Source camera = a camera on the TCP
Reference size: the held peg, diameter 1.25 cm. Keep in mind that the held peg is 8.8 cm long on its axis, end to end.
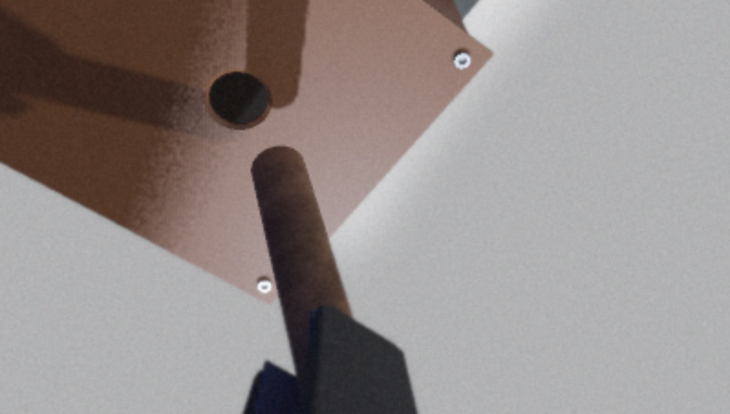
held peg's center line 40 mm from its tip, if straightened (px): (270, 272)
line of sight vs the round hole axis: 27°
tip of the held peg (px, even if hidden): (277, 164)
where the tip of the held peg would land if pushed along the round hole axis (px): (278, 134)
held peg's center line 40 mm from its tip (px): (308, 283)
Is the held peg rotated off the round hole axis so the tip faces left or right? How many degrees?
left, 11°
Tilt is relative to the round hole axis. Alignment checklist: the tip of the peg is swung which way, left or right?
left
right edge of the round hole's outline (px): (267, 103)
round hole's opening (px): (238, 100)
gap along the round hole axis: 14.0 mm
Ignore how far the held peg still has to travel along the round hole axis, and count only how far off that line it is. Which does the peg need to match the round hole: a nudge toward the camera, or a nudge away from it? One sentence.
It needs a nudge toward the camera.
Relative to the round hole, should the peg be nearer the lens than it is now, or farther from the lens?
Nearer
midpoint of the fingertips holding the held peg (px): (328, 358)
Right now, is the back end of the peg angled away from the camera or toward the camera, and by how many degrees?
Away from the camera, 4 degrees
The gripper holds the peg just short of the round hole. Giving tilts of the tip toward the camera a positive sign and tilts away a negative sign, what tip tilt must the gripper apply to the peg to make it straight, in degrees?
-4°
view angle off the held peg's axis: 36°
